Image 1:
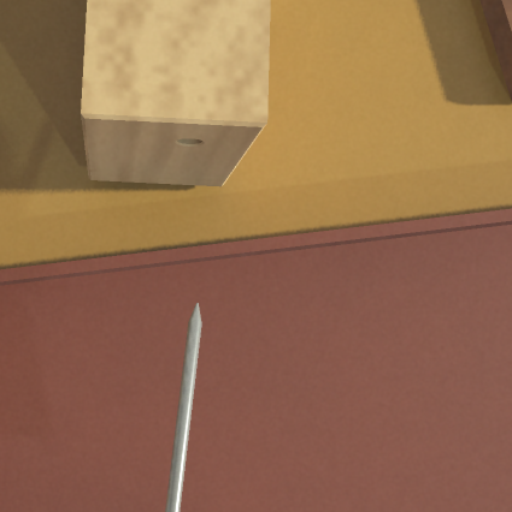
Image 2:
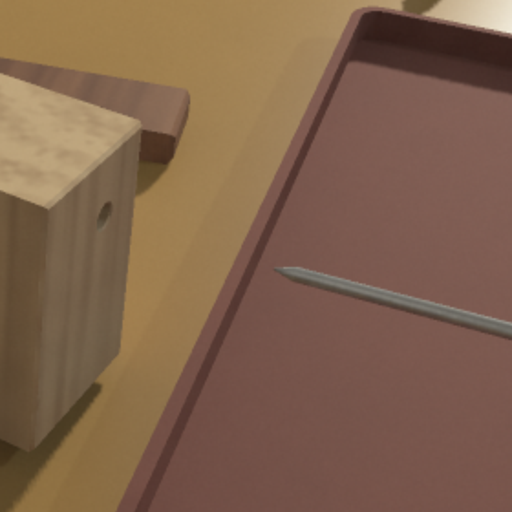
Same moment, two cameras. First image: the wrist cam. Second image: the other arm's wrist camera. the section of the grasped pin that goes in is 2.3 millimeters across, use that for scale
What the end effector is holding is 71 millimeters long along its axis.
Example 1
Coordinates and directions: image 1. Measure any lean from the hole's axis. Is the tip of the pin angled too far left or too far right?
Too far right
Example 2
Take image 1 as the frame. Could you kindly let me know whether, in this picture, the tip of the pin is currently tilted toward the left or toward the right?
The tip is tilted toward the right.
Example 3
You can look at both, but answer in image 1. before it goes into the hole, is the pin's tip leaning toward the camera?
no
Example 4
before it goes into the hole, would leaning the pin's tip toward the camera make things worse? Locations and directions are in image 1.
no
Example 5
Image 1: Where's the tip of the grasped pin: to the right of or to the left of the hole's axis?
Right
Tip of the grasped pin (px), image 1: [197, 303]
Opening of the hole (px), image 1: [189, 142]
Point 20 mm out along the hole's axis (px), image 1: [185, 258]
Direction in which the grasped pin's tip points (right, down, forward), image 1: [0.15, -0.94, 0.31]
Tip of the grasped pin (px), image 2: [274, 268]
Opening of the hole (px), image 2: [104, 216]
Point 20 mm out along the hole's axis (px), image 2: [222, 260]
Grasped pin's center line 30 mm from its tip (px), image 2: [470, 320]
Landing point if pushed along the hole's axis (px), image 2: [111, 208]
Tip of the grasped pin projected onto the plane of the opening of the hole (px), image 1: [203, 142]
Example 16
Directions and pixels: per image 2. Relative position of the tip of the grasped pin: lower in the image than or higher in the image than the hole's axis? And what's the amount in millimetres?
Higher, 2 mm
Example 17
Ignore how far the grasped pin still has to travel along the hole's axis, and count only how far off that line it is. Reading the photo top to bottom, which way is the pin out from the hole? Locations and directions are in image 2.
Toward the top
